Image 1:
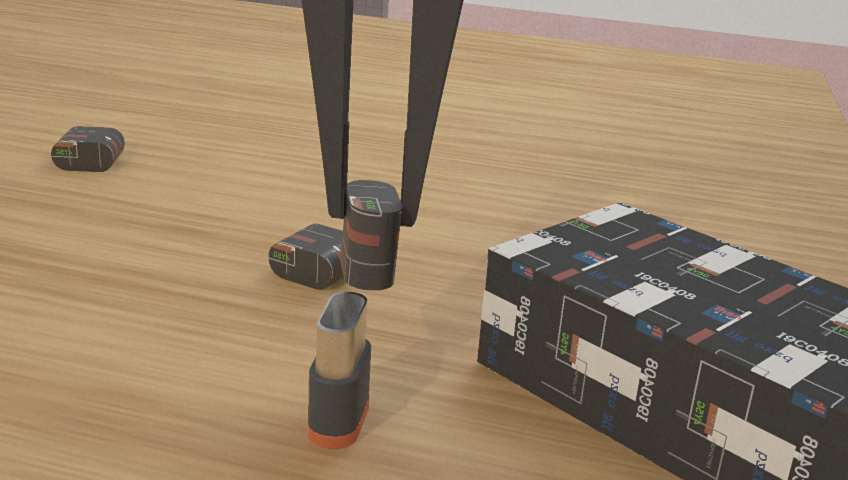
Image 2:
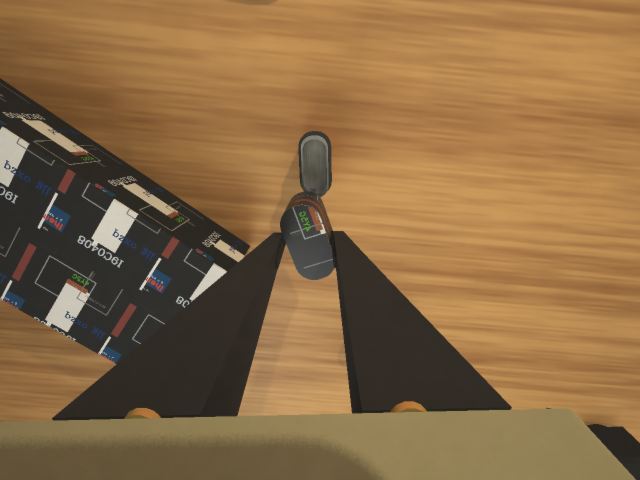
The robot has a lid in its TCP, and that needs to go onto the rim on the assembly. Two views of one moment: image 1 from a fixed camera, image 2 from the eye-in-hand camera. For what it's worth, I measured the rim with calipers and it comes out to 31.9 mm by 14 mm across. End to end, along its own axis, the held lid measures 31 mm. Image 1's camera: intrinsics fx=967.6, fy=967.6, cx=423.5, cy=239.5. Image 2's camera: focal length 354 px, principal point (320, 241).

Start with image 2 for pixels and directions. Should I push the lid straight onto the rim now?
Not yet. Tilt the lid's rear end 2° right and 3° up in the image, pivoting on its leading end. Roll it 18° clockwise, as seen from its rear end. Shift the lid 2 mm right and 30 mm up in the image. Then slide it straight on.
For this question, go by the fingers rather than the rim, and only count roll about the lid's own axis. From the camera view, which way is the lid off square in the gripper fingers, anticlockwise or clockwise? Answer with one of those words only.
anticlockwise
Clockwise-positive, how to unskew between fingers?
+18°
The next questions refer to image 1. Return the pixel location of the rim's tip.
(342, 311)
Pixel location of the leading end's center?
(366, 270)
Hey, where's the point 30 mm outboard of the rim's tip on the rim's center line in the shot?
(345, 235)
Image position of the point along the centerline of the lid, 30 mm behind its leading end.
(373, 198)
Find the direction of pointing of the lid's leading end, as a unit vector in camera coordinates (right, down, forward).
[-0.11, 0.93, 0.36]
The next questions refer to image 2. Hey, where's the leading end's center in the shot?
(312, 224)
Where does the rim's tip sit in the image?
(314, 167)
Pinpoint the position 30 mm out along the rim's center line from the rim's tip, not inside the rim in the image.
(314, 173)
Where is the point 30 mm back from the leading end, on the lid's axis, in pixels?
(308, 243)
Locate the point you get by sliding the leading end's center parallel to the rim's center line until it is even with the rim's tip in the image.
(312, 223)
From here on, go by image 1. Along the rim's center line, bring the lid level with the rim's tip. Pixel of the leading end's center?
(366, 276)
